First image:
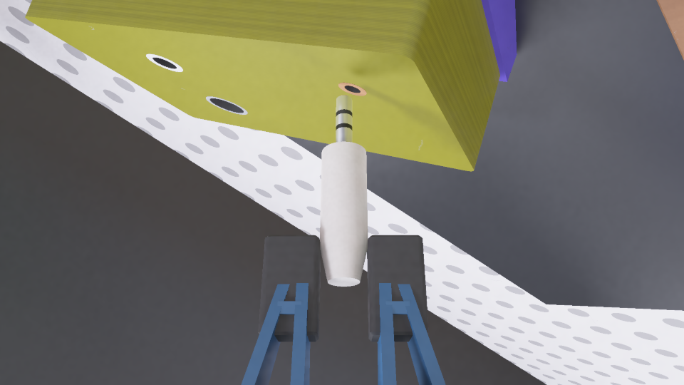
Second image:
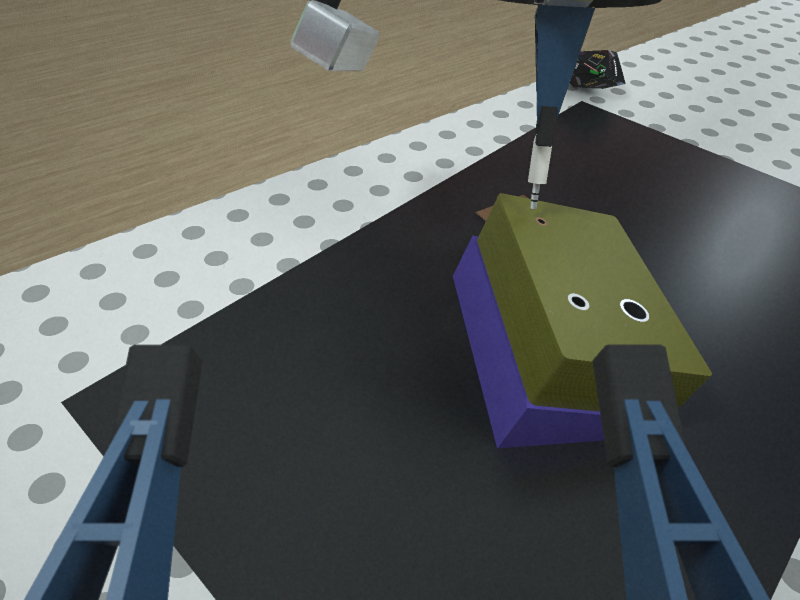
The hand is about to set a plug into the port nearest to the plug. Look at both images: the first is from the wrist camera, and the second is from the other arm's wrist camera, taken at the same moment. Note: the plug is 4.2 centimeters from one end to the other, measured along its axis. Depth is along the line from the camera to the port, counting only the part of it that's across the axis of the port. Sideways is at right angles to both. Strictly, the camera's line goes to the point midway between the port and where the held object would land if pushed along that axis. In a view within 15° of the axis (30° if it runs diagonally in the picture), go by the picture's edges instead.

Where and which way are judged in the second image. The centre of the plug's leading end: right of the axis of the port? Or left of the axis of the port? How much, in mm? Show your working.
Tip at [532, 209], port at [541, 221]
Gap along the axis ≈ 4.9 mm
Pushed straight in, it lands at [528, 216]
Its miss has a component of 13.3 px left
Scale that way ≈ 1.92 px/mm
Offset = 13.3 / 1.92 = 6.9 mm
So: Left, 6.9 mm
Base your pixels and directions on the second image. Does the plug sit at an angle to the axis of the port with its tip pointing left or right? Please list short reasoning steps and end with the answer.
Tip at [532, 209]
30 mm back along its center line: [541, 150]
If it were straight, that would be at [559, 159]
The difference has a component of 20.4 px left
At about 2.03 px/mm, that's 20.4 / 2.03 = 10.0 mm
Its tail end leans asin(10.0 / 30) = 19° that way, so its tip points right
So: Right
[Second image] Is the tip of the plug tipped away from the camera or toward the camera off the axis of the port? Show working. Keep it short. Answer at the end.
If it were straight, the plug would be seen about 63° from end-on
It's seen about 78° from end-on
Its tail end leans 78 - 63 = 15° away from the camera, so its tip points toward the camera
So: Toward
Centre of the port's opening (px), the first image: [352, 89]
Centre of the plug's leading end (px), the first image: [344, 98]
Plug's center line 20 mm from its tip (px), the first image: [344, 178]
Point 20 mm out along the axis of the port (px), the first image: [326, 169]
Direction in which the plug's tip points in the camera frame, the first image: [0.00, -0.90, 0.43]
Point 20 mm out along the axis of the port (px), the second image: [558, 190]
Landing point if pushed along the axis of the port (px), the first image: [350, 77]
